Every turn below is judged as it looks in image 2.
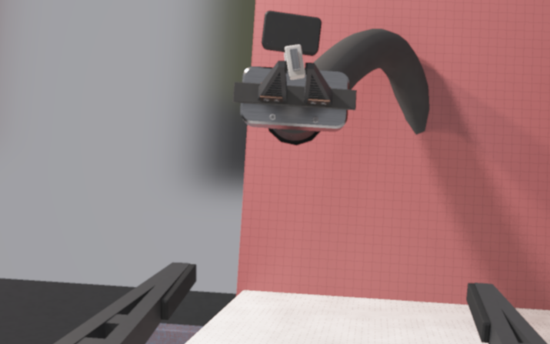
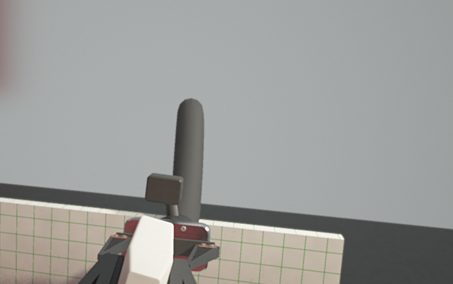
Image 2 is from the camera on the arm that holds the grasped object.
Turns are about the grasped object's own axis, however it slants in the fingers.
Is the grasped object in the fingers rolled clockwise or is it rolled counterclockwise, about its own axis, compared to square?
Clockwise
